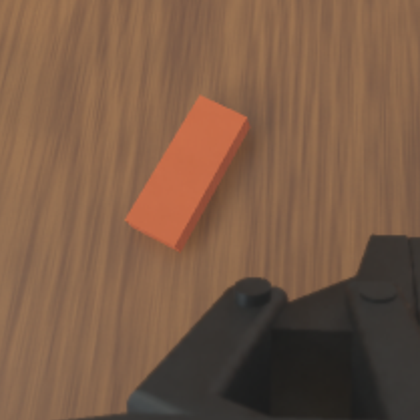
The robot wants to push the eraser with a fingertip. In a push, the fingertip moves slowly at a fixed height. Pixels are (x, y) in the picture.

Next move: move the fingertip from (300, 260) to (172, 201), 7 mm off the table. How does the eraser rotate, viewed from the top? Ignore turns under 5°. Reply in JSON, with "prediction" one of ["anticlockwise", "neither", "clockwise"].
{"prediction": "clockwise"}
